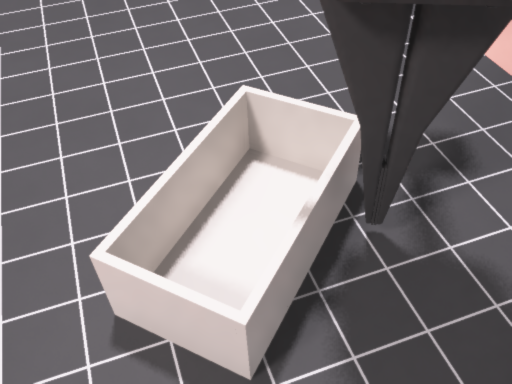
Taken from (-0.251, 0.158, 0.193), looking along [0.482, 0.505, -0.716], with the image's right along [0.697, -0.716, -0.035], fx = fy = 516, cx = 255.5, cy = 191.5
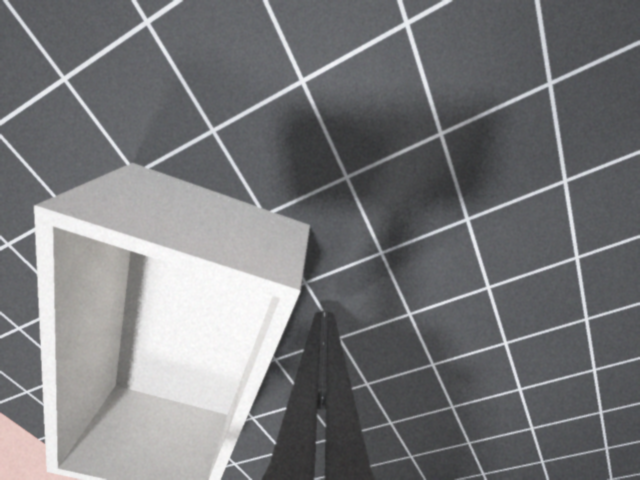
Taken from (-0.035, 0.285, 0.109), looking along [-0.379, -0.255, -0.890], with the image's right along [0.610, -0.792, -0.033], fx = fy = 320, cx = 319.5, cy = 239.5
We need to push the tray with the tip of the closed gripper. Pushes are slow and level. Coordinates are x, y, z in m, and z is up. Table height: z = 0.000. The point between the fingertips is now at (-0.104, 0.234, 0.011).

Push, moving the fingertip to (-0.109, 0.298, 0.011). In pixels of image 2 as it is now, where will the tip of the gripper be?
(172, 239)

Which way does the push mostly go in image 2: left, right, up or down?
left

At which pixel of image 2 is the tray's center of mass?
(179, 343)

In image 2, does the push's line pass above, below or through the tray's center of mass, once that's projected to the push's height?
Above it

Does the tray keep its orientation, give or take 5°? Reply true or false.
false
